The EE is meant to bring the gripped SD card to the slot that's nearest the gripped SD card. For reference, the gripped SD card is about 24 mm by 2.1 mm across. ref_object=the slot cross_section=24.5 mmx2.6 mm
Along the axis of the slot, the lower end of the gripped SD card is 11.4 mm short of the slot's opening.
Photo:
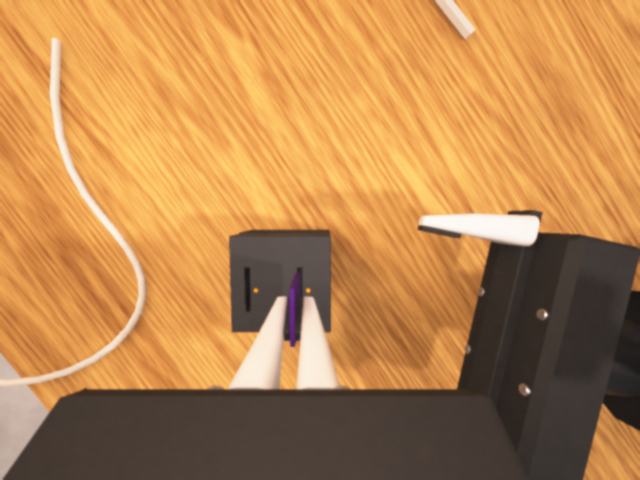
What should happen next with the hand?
It's lined up and straight, so push it straight in.
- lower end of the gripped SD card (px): (298,296)
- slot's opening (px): (299,290)
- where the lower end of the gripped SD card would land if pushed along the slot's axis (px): (299,290)
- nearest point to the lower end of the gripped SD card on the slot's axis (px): (298,296)
